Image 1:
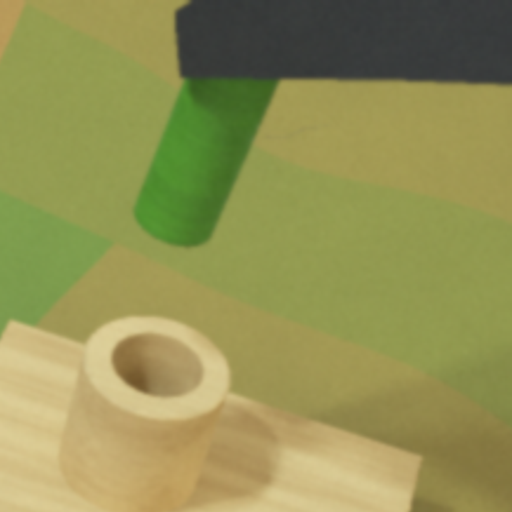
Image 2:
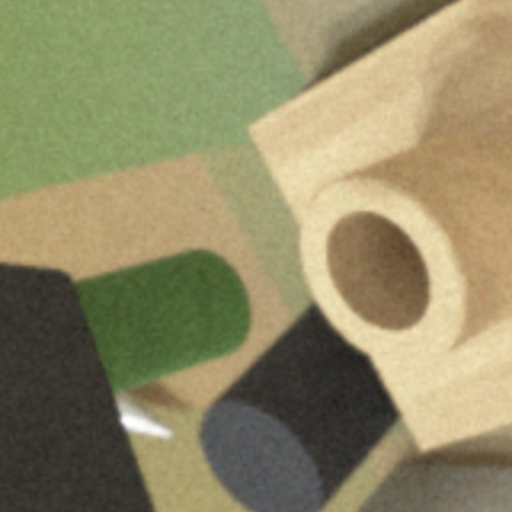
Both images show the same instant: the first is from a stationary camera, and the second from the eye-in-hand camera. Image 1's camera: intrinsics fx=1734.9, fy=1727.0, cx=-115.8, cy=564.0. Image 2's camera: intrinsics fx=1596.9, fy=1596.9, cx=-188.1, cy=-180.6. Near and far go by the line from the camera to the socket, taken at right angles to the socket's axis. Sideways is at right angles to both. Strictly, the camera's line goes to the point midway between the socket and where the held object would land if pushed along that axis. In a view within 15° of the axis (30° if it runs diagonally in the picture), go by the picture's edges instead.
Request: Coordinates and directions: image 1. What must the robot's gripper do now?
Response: Swing the held battery's rear end 6° left and 4° to the near side, pivoting on its tip. Move the held battery 3.3 mm right and 4.3 mm to the near side. Then push it straight in.
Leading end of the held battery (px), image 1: (172, 223)
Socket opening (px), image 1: (157, 364)
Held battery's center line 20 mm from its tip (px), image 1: (228, 87)
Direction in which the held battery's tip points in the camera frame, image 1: [-0.21, 0.66, 0.72]
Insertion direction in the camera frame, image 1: [-0.10, 0.64, 0.76]
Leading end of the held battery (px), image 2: (210, 301)
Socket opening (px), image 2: (376, 270)
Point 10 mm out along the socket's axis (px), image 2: (316, 299)
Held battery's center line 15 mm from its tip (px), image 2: (107, 332)
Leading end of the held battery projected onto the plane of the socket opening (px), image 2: (333, 246)
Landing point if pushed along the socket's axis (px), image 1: (139, 338)
